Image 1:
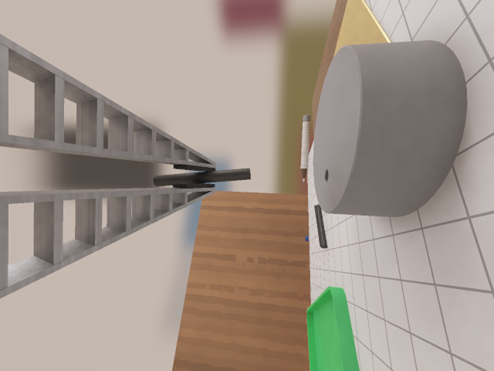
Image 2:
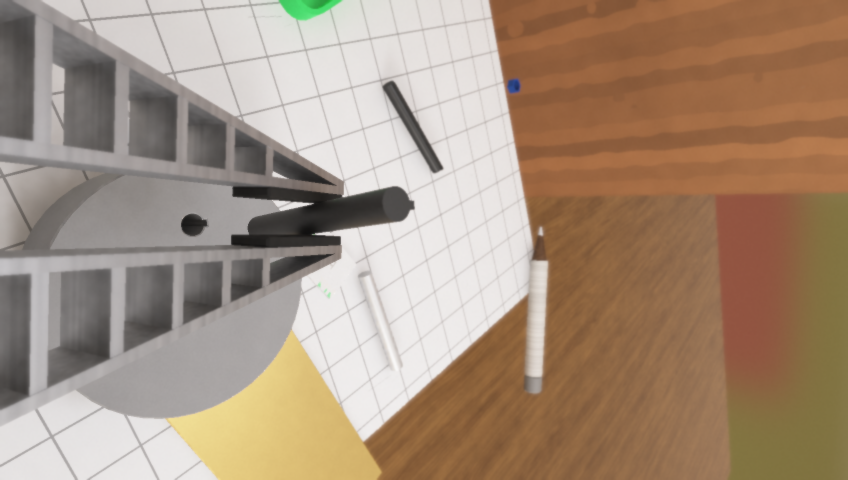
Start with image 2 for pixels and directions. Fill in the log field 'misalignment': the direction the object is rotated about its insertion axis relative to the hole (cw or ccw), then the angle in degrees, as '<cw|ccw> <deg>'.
cw 9.8

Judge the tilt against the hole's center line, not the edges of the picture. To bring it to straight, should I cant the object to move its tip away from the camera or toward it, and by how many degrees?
Tip toward the camera, 4.1°

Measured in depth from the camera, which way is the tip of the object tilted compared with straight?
Away from the camera

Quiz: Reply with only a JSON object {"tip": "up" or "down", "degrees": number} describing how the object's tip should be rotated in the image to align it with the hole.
{"tip": "up", "degrees": 6.1}

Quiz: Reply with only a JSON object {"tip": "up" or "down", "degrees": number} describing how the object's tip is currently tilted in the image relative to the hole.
{"tip": "down", "degrees": 6.1}

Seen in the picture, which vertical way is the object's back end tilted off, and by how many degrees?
Up, 6.1°
